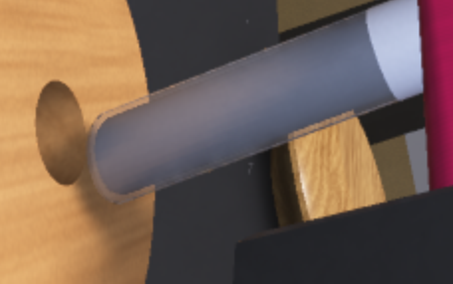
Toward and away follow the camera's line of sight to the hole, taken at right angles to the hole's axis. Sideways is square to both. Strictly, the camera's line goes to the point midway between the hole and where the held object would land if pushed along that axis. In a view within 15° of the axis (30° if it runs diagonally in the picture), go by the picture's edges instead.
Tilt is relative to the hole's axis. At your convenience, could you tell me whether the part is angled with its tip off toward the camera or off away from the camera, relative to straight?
Away

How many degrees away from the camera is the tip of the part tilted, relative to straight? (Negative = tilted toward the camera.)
2.0°

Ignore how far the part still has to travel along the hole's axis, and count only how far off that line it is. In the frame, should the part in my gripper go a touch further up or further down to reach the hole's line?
up

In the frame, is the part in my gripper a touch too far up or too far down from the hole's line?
down

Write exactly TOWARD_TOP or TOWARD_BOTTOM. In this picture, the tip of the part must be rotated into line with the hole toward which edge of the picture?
TOWARD_TOP

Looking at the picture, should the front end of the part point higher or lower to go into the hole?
higher

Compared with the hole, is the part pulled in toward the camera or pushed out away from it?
Pushed out
